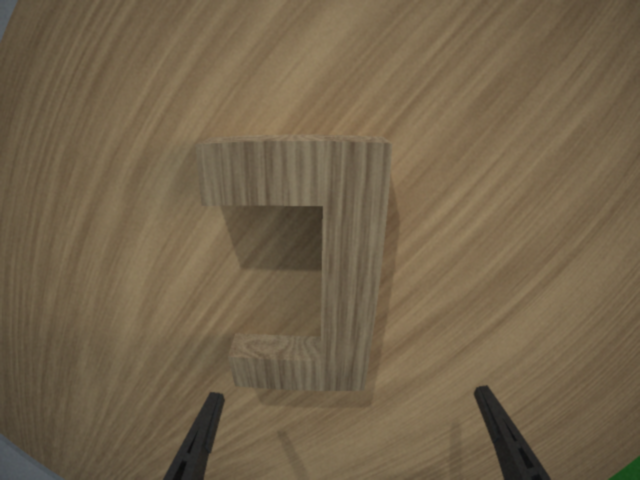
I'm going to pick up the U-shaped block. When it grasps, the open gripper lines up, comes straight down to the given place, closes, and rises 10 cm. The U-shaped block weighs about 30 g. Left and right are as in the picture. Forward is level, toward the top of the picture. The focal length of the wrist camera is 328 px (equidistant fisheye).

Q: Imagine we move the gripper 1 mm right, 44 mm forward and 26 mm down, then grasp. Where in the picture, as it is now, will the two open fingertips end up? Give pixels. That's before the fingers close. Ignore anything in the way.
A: [223, 259] and [481, 257]

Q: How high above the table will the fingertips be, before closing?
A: 7 mm

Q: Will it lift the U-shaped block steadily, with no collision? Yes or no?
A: Yes
